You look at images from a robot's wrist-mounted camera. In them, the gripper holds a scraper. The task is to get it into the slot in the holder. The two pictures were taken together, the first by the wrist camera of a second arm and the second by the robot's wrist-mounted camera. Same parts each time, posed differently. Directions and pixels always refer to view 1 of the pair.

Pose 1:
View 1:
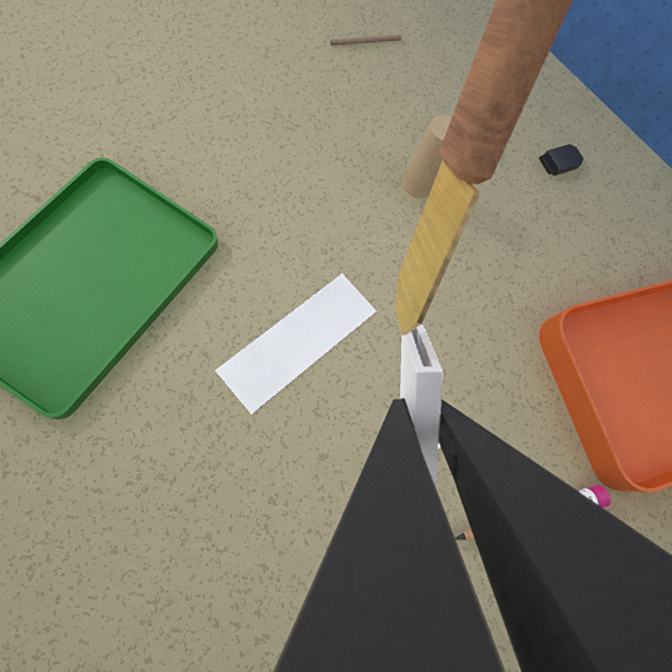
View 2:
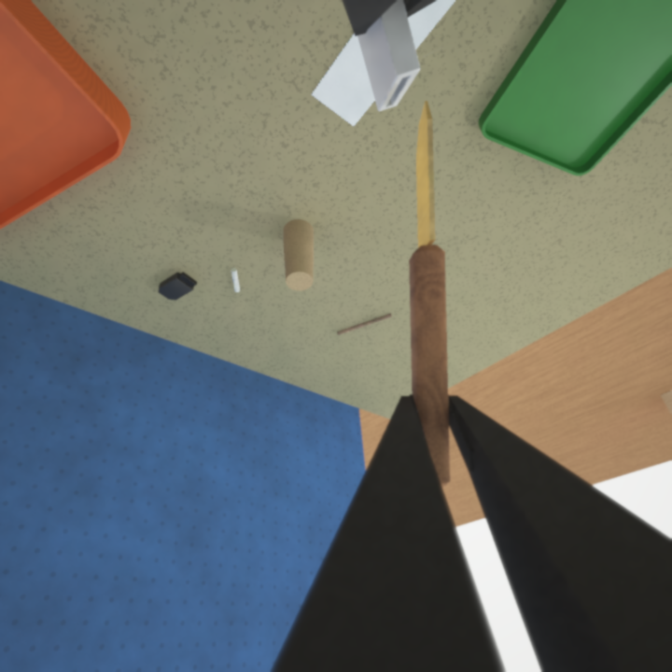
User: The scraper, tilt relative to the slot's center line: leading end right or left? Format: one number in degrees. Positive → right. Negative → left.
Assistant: -19
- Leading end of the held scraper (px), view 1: [399, 320]
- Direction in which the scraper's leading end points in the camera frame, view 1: [-0.25, 0.79, 0.56]

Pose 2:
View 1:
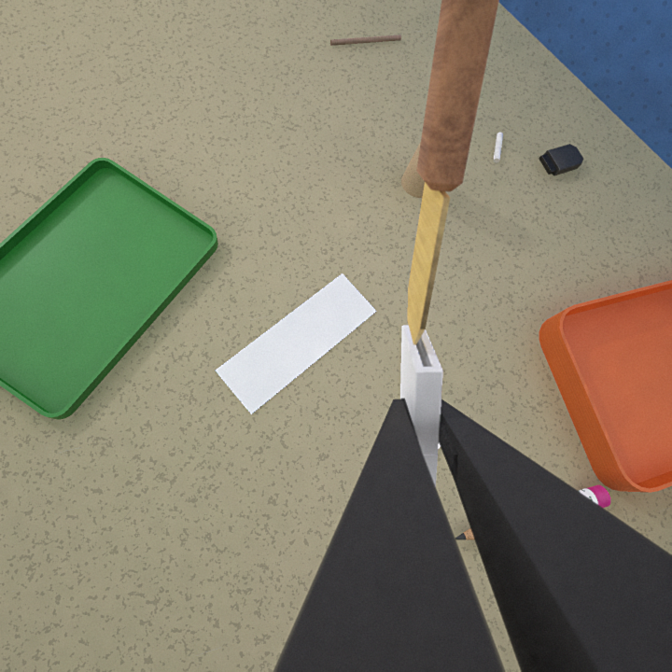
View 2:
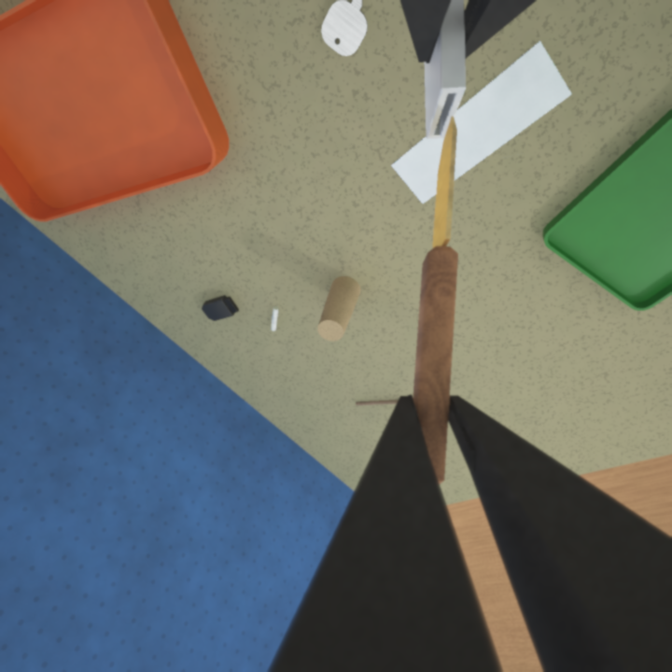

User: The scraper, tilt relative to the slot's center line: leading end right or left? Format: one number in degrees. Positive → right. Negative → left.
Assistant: -7

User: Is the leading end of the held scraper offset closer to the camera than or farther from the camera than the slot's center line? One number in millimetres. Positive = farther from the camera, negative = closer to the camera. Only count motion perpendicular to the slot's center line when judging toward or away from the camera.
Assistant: 3.5
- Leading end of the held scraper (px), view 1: [411, 332]
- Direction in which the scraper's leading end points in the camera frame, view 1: [-0.07, 0.87, 0.50]

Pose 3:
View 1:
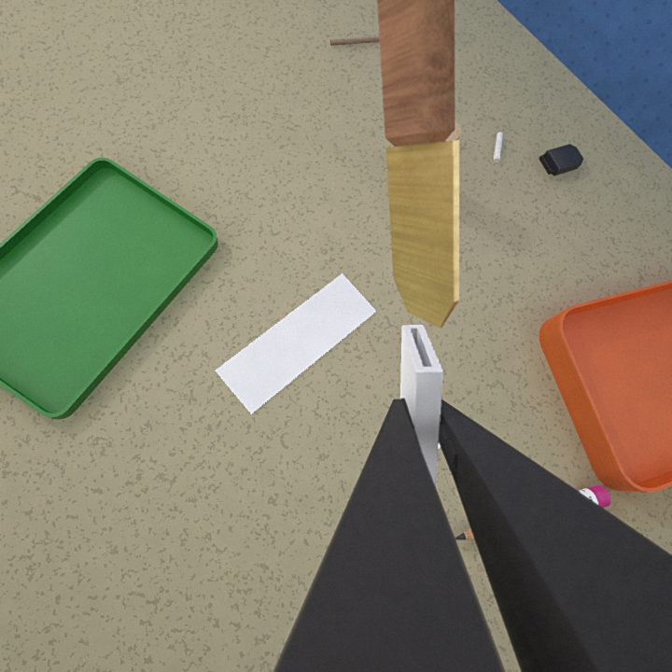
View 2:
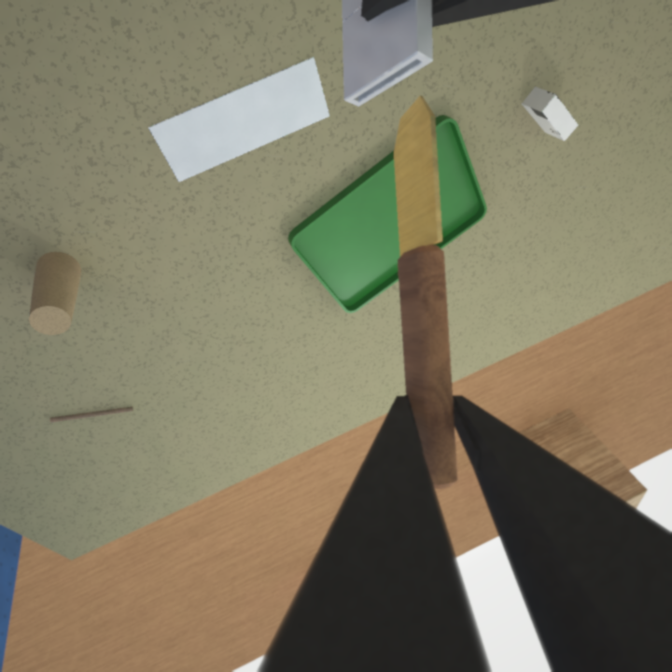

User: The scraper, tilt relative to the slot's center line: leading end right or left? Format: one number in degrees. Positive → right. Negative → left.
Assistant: 4

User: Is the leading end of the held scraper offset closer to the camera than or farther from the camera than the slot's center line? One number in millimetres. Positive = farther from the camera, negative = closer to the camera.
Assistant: -9.0
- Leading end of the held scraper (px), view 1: [423, 319]
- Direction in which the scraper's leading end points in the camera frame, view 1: [0.10, 0.92, 0.38]
